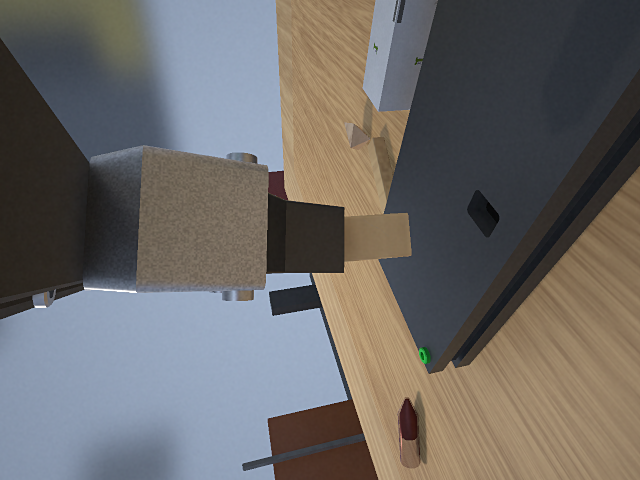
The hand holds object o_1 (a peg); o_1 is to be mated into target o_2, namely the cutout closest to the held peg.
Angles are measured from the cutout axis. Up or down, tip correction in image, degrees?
Up 3.2°
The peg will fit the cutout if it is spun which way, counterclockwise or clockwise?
counterclockwise
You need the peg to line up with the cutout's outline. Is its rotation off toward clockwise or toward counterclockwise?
It's off toward clockwise.
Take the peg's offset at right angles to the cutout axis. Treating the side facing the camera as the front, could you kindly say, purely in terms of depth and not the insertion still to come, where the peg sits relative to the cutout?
In front of it
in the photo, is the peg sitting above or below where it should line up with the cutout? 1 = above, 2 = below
2
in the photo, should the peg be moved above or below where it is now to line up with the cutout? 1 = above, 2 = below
1
